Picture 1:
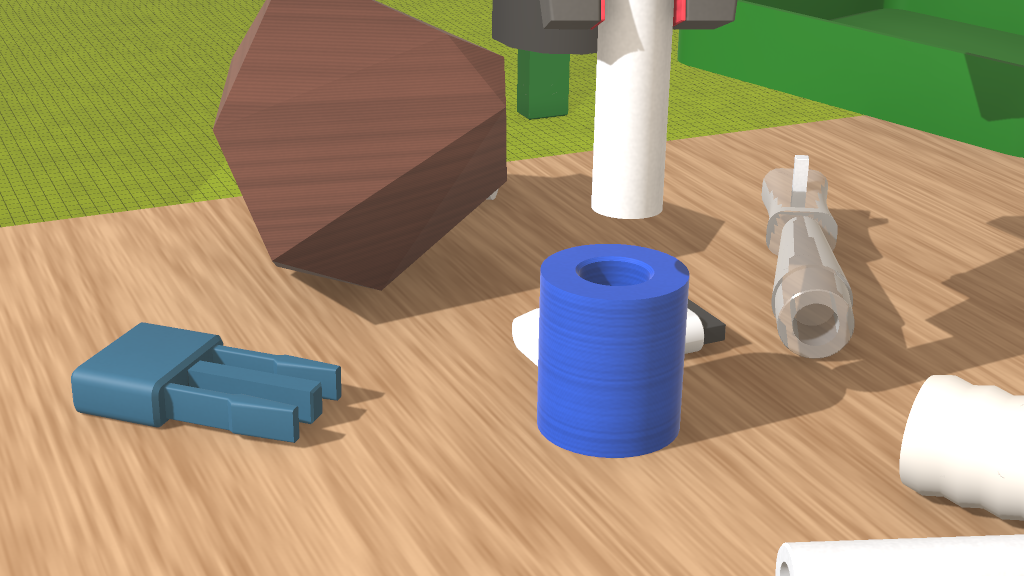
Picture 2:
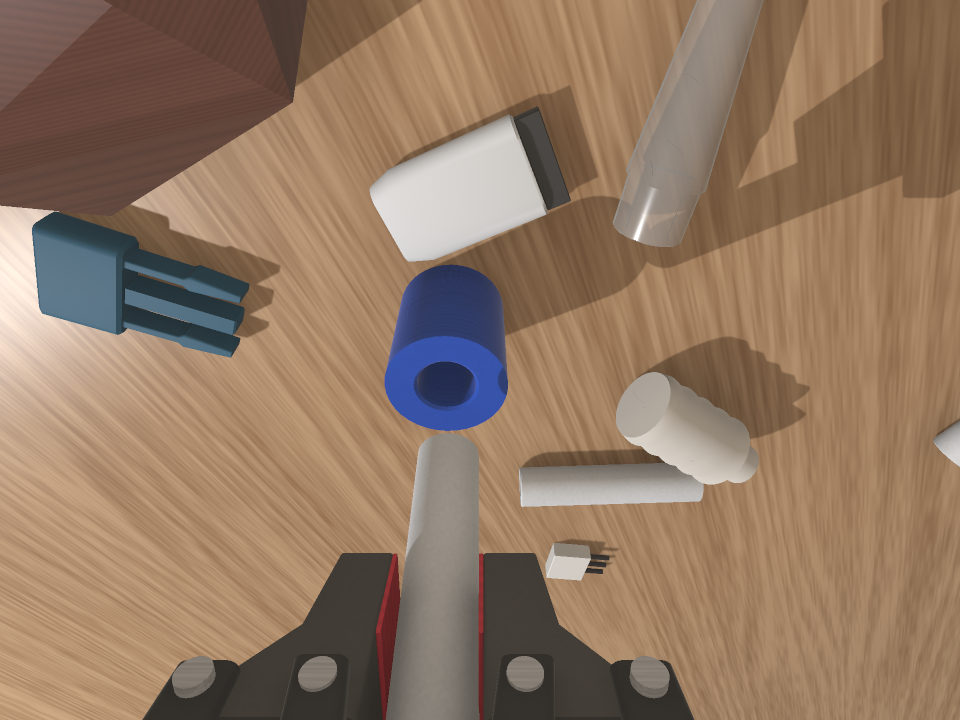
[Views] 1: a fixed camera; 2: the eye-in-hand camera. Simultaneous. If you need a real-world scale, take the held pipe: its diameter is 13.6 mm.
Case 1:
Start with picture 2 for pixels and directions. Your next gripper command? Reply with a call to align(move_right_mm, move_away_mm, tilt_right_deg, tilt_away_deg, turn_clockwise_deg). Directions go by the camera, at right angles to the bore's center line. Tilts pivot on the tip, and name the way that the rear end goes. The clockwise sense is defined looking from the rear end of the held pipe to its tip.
align(-1.6, -6.7, 0, 1, 0)
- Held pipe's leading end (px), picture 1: x=626, y=207
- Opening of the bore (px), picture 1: x=614, y=270
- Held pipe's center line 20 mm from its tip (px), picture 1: x=631, y=106
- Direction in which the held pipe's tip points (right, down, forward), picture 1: [-0.02, 0.93, 0.37]
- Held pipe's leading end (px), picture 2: x=448, y=455
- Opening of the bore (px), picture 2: x=446, y=386
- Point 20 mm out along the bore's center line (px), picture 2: x=441, y=447
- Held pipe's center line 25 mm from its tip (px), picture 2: x=442, y=552
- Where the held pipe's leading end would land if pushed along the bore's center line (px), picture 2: x=451, y=407
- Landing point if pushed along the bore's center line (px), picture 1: x=623, y=283

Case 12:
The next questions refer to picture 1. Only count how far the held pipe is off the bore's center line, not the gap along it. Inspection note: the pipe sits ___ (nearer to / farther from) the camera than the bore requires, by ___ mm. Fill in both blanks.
Nearer to, 6.6 mm

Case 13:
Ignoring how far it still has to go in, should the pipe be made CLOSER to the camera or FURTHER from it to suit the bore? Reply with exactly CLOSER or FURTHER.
FURTHER
